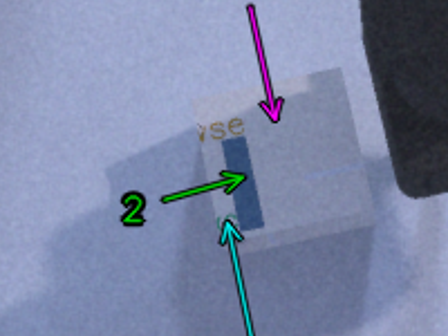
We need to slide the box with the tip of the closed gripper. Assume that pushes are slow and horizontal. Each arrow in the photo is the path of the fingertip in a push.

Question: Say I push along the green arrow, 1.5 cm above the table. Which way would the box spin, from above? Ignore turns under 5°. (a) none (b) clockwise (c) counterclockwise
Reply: a
